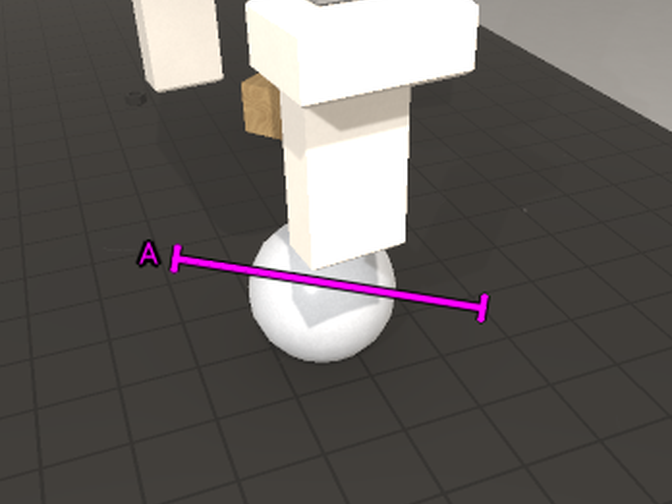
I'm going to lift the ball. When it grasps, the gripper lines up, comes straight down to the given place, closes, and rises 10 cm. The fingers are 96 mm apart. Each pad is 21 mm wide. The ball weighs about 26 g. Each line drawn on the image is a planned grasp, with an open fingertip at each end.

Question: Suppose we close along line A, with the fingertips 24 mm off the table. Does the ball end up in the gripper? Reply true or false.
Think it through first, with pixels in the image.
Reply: Open fingertips: (175, 258) and (482, 308)
Way in: clear.
The fingers overlap it by 20 mm from their tips.
Width at the pads: 42 mm
Once gripped, the pads press on it about 10° from head-on.
Weight: about 26 g
Center of mass: (322, 288), 0 mm horizontally from the middle of where it's gripped
The pads can hold that.
Answer: true
